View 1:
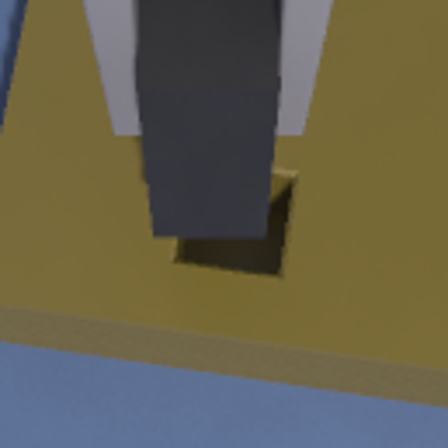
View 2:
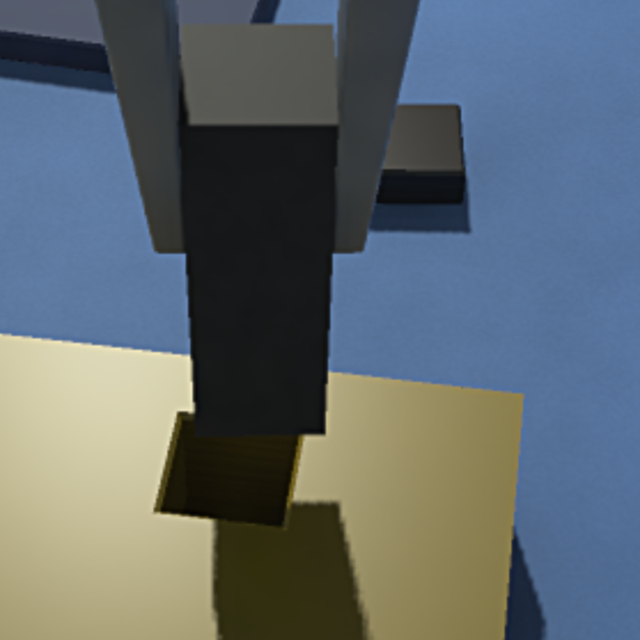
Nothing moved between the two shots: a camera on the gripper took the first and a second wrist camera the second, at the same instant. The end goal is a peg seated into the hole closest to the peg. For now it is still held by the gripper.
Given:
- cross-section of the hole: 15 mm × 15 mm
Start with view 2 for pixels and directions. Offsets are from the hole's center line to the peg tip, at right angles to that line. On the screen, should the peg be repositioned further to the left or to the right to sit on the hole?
It should be repositioned further to the left.
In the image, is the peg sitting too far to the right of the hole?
Yes
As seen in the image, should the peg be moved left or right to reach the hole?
Left
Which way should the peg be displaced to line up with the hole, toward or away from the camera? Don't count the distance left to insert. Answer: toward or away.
toward
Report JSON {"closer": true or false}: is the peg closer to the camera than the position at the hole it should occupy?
{"closer": false}
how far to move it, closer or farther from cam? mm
closer, 0.7 mm
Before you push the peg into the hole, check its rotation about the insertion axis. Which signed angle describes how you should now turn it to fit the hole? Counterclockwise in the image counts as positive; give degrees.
-9°
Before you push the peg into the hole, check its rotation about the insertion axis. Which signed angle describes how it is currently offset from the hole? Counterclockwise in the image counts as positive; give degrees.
+9°
